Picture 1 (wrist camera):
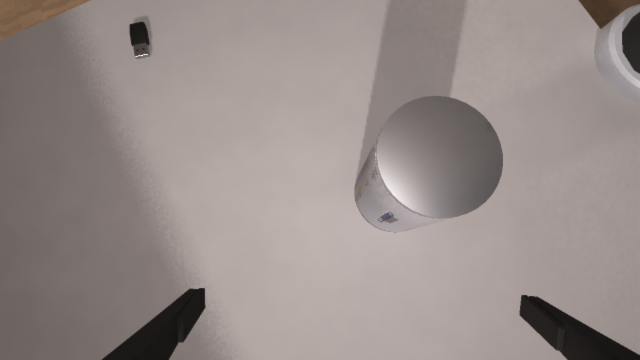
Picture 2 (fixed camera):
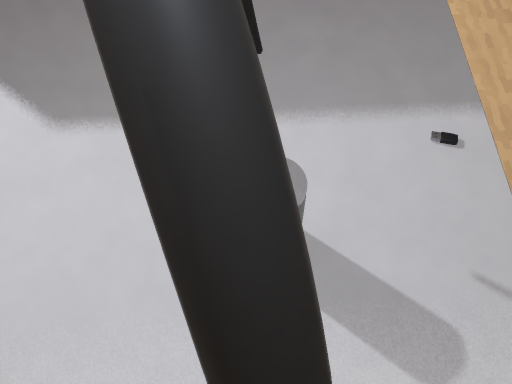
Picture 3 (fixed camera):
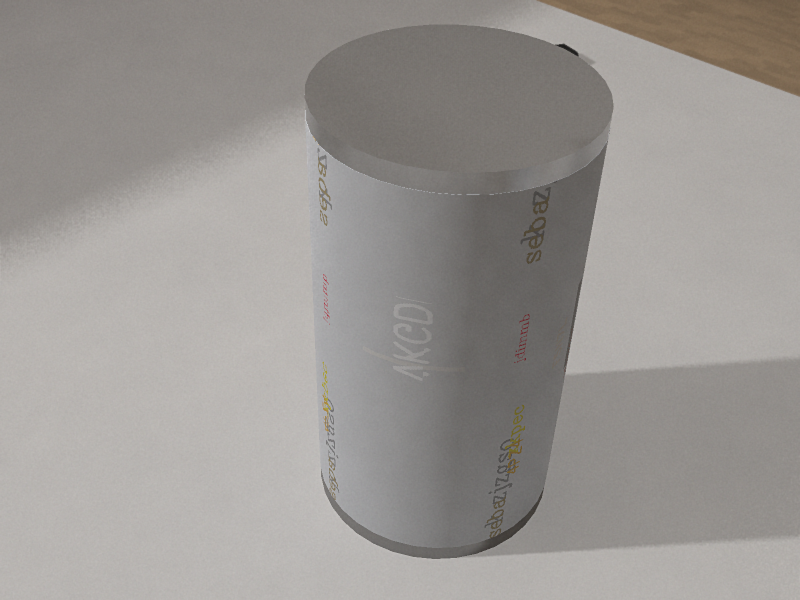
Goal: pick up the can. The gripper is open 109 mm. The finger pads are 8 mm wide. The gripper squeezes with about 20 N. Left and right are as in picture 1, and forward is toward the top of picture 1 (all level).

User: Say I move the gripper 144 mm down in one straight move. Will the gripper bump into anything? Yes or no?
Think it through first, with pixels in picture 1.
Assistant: Path of the gripper's tip: (362, 301) to (339, 276)
Height above the table: 174 mm to 30 mm
Nothing is in the way.
Answer: No
